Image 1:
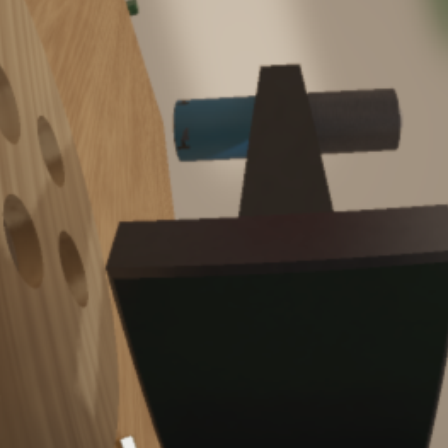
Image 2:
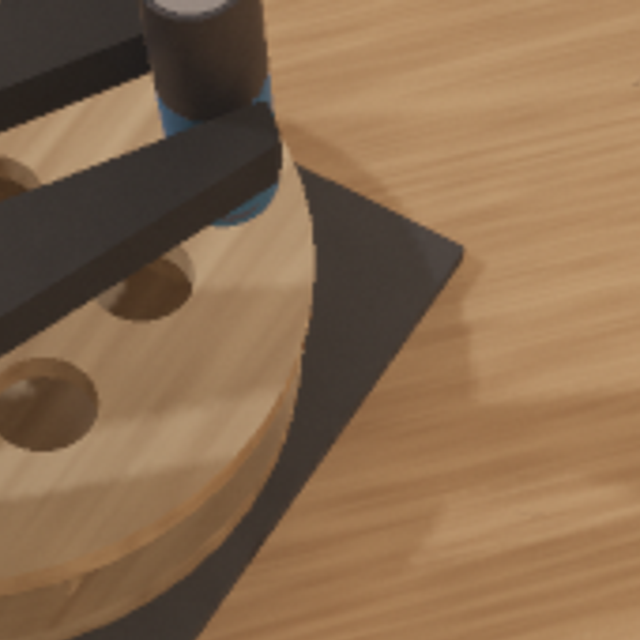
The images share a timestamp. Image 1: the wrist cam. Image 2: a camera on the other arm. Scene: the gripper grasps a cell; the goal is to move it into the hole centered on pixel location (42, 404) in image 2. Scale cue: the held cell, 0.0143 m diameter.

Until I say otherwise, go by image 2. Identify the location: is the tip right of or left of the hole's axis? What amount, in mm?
right, 24 mm
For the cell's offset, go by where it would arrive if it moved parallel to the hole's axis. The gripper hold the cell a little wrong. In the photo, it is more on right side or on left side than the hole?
Right side
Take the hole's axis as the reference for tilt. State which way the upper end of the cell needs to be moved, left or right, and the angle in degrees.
Right, 8 degrees
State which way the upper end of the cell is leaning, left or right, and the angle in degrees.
Left, 8 degrees
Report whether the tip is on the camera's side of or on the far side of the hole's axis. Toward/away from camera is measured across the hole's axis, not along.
far side
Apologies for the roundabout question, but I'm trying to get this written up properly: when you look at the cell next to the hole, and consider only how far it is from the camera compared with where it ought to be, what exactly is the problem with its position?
It's too far from the camera
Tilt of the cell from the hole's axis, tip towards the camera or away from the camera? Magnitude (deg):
away, 12 degrees
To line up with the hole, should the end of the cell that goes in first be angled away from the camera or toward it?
toward
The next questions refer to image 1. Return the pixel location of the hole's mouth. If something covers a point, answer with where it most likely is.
(73, 268)
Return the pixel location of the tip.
(178, 131)
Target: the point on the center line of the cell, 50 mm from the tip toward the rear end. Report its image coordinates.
(395, 119)
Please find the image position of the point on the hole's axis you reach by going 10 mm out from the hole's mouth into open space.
(119, 256)
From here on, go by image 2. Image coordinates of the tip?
(227, 179)
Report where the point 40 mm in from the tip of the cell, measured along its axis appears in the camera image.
(201, 11)
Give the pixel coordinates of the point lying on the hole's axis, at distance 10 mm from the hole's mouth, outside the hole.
(42, 361)
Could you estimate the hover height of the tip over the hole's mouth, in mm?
27 mm
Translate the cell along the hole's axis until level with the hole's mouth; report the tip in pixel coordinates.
(214, 305)
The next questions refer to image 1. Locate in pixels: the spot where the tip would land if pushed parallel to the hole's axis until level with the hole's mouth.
(67, 163)
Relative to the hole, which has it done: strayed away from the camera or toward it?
away
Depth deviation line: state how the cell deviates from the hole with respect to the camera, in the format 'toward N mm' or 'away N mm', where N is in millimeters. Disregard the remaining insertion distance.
away 20 mm
